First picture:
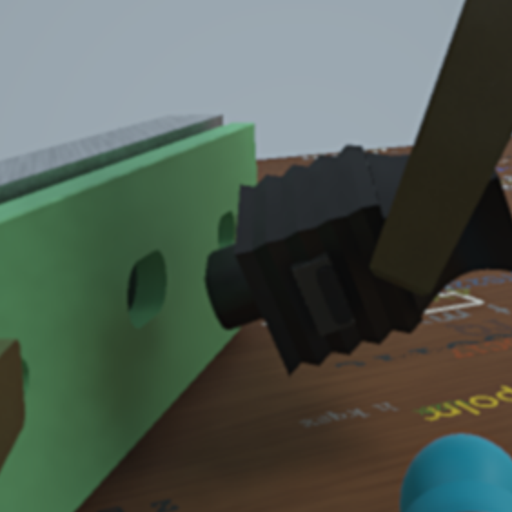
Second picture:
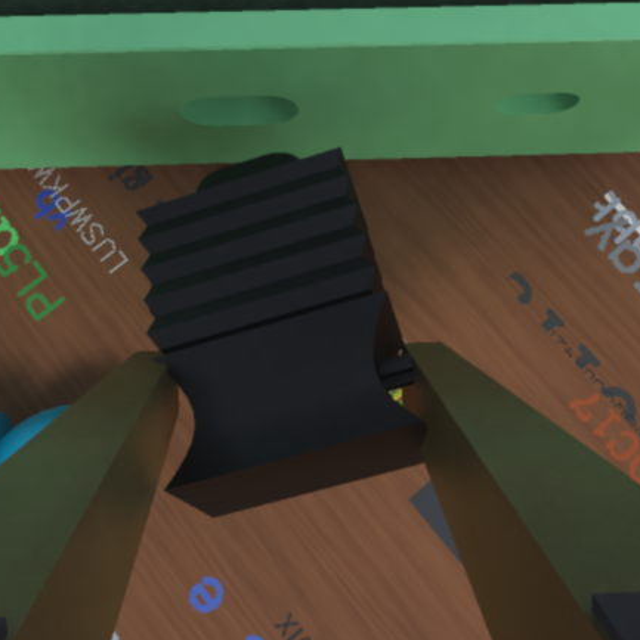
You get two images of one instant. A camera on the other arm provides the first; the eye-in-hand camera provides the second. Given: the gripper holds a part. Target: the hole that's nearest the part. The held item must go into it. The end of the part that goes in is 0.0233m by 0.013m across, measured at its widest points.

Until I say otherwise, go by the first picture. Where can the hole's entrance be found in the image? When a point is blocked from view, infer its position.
[148, 288]

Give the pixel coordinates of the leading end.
[217, 291]

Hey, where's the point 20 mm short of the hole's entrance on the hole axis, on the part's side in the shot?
[239, 289]

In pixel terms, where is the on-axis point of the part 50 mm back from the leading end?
[442, 209]

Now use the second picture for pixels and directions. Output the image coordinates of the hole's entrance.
[239, 111]

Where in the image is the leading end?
[251, 179]

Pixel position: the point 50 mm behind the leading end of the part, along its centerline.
[296, 409]

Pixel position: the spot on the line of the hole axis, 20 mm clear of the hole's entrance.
[241, 204]

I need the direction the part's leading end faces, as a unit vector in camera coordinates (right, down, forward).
[-0.18, -0.83, 0.52]

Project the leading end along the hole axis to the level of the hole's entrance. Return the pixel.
[249, 113]

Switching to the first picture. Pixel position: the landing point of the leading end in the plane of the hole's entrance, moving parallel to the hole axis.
[151, 290]

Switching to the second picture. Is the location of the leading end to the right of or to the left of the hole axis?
Right

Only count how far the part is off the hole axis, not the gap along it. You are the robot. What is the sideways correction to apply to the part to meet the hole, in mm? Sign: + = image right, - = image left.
-2.1 mm

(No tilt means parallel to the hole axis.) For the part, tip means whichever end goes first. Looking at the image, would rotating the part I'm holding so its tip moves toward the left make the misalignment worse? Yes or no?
Yes

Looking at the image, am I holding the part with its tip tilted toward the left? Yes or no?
Yes

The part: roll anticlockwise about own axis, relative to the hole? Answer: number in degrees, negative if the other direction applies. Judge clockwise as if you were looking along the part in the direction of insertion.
13.2

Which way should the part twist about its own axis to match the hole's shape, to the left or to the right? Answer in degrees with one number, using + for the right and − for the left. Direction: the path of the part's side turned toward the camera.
13.2

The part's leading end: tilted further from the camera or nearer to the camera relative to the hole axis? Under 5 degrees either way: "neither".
Further

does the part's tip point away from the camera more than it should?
yes

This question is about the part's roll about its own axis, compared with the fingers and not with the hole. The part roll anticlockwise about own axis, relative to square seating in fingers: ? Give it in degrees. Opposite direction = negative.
14.7

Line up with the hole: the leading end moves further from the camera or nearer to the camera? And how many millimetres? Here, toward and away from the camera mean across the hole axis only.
Nearer, 0.9 mm

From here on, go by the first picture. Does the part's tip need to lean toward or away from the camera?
It needs to lean away from the camera.

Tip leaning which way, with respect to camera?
Toward the camera.
